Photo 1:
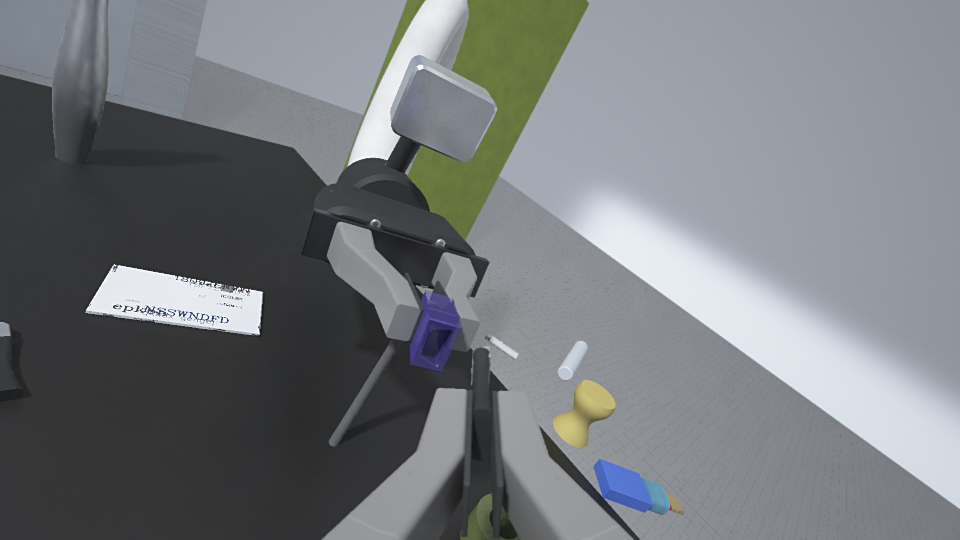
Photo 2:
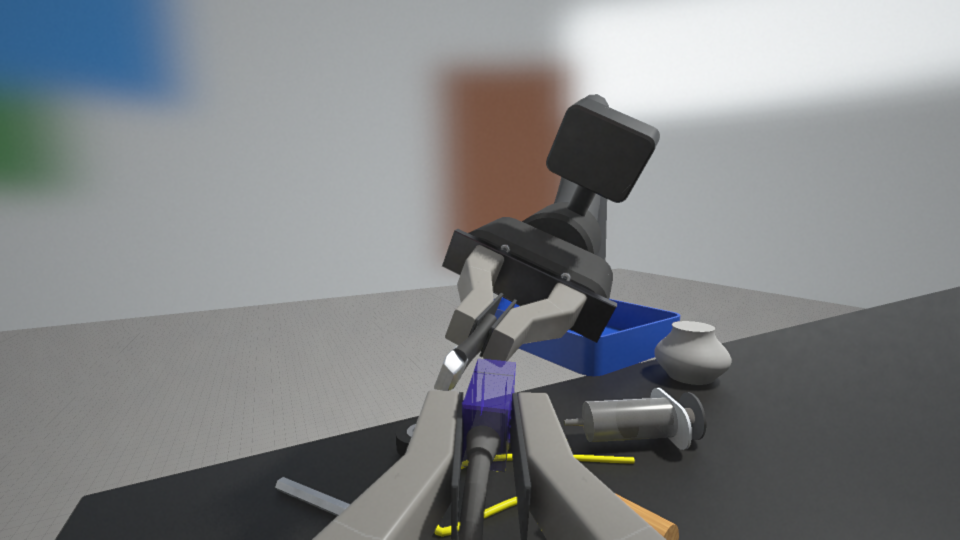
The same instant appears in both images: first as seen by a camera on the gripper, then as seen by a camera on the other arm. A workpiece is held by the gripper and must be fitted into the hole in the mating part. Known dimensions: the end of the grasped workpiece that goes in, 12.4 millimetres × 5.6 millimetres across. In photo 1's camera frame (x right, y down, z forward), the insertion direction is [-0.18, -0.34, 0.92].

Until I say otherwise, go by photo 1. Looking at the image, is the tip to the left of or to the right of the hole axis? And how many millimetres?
right, 13.1 mm
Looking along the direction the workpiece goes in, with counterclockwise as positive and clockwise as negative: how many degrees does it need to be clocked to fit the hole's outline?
-19°
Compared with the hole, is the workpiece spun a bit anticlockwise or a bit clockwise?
anticlockwise
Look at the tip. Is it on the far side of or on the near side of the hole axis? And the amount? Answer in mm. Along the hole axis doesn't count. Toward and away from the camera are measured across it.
far side, 8.5 mm
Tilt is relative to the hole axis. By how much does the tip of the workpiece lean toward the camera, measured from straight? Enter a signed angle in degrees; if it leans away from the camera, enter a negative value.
-5°
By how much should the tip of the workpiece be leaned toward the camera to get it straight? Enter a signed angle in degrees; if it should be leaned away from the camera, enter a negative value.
5°
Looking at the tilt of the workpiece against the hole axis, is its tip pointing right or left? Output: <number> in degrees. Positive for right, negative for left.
9
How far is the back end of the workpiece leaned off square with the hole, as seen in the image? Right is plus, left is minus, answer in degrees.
-9°
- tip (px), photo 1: [480, 359]
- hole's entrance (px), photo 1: [436, 346]
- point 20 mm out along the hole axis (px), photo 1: [441, 382]
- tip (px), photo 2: [444, 379]
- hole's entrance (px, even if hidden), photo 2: [495, 386]
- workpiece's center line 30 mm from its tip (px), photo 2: [478, 340]
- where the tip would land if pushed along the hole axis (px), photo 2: [443, 380]
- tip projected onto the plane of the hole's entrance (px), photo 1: [480, 357]
